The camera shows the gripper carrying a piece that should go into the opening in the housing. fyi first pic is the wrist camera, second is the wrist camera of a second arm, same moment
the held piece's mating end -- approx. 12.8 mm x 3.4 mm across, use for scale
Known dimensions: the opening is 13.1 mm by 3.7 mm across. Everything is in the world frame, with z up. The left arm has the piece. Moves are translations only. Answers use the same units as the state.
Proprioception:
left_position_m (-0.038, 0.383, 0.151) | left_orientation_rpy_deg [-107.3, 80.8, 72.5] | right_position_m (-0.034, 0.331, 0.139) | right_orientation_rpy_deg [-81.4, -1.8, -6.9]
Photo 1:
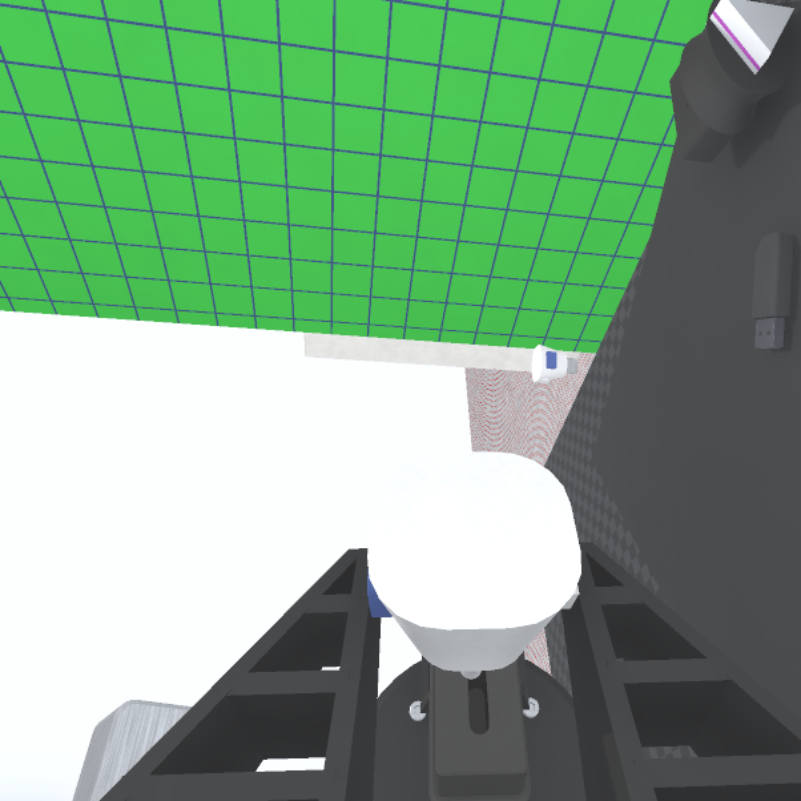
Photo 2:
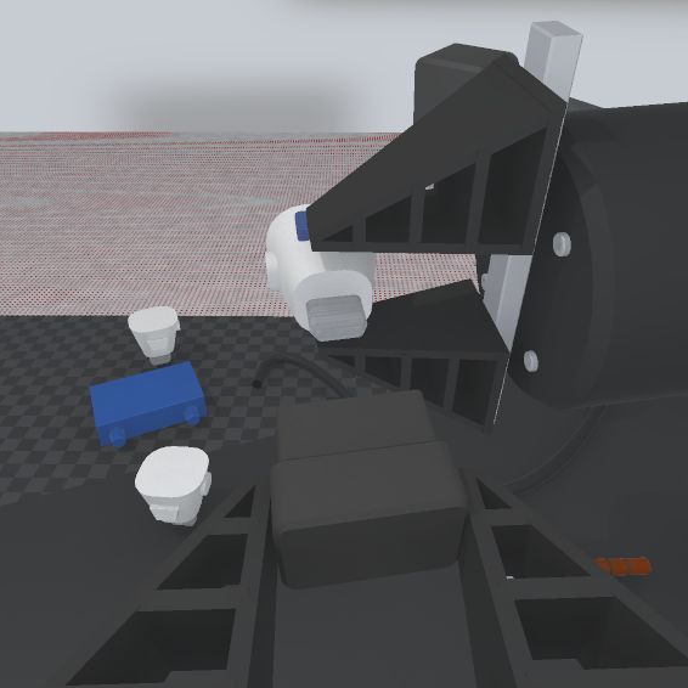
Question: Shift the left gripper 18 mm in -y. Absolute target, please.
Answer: (-0.038, 0.365, 0.151)

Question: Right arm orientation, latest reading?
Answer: [-81.4, -1.8, -6.9]
